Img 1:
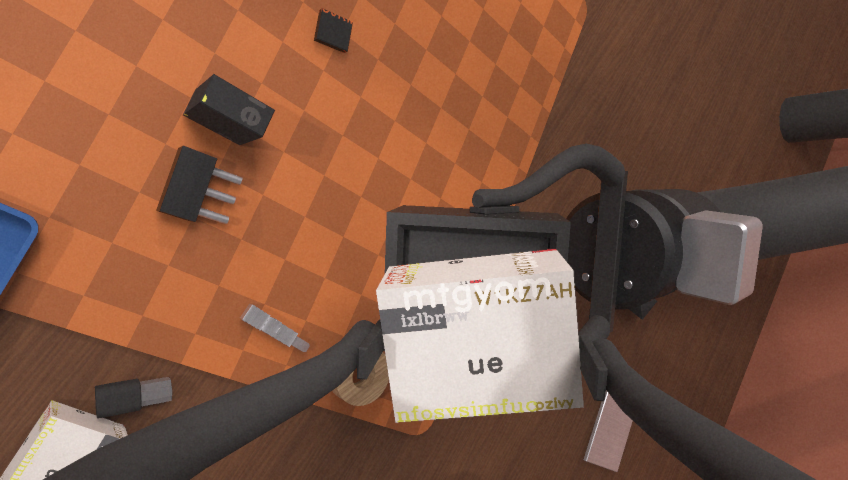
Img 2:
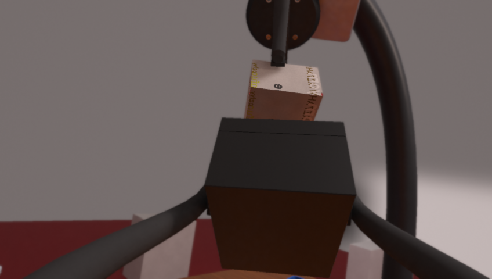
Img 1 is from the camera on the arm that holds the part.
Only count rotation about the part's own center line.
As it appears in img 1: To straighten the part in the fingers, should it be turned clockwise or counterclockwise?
Clockwise
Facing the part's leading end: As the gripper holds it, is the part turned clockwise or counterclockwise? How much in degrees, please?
Clockwise, 9°
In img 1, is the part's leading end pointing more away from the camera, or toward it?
Away
